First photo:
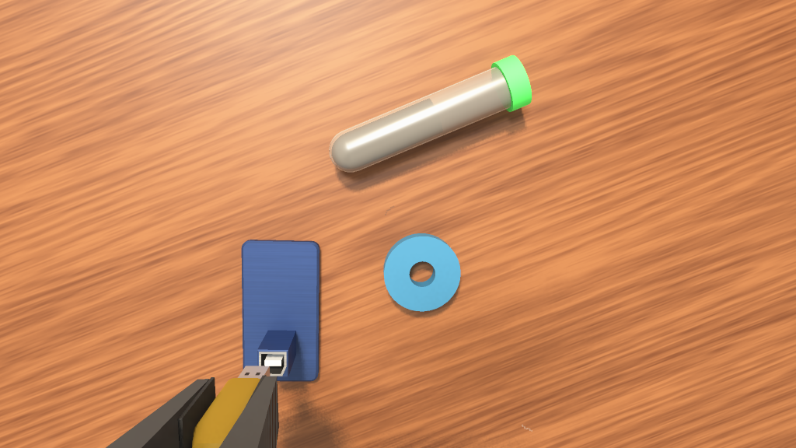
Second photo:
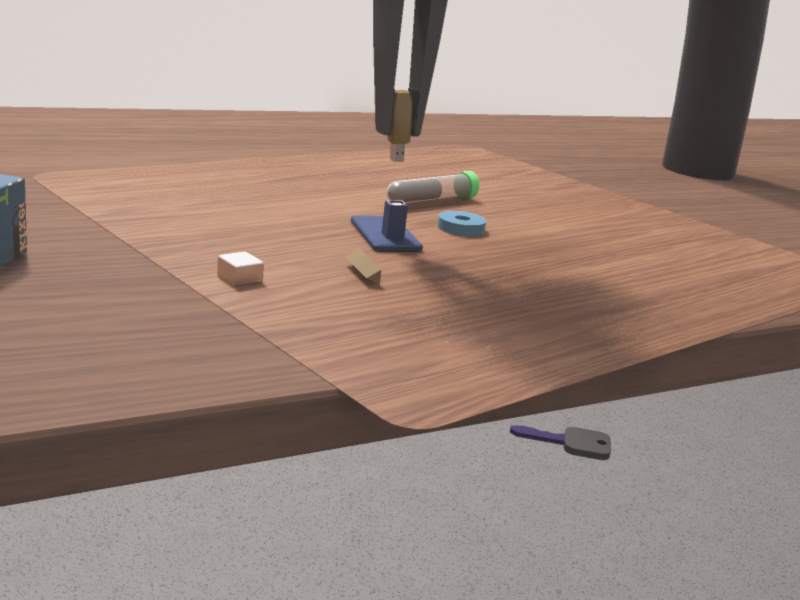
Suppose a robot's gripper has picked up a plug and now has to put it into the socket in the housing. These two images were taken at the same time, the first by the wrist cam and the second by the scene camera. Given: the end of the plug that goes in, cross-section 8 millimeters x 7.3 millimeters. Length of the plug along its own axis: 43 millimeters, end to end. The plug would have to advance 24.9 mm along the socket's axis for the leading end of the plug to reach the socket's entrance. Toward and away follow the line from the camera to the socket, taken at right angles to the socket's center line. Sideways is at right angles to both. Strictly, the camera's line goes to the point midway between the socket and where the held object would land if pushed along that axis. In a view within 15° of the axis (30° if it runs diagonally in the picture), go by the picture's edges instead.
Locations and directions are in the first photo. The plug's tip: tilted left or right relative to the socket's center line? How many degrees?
Right, 3 deg
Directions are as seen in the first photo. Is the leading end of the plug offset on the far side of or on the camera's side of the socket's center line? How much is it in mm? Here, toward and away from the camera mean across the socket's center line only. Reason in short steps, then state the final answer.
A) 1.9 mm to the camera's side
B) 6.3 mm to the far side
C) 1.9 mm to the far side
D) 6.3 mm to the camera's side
The first photo: tip at [258, 375], socket at [272, 363]
The second photo: tip at [397, 160], socket at [396, 202]
Let g be the gap along the axis, d the offset away from the first photo's camera, and s the offset to the right in the first photo
s ≈ -2.8 mm
In the first photo it looks 5.1 mm out along the axis: 0.43 g + 0.9 d + 0.01 s = 5.1
In the second photo it looks 25.7 mm out along the axis: 0.96 g - 0.26 d - 0.02 s = 25.7
Solving: g = 25.0 mm, d = -6.3 mm
Answer: D
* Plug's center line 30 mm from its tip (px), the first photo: [226, 428]
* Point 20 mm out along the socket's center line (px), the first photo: [262, 388]
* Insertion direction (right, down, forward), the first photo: [-0.06, -0.15, 0.99]
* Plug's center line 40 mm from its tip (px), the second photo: [401, 95]
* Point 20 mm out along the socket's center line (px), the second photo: [400, 171]
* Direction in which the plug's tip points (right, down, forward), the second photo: [-0.05, 0.90, 0.43]
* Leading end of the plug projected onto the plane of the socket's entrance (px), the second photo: [393, 199]
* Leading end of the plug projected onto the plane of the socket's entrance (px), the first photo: [272, 347]
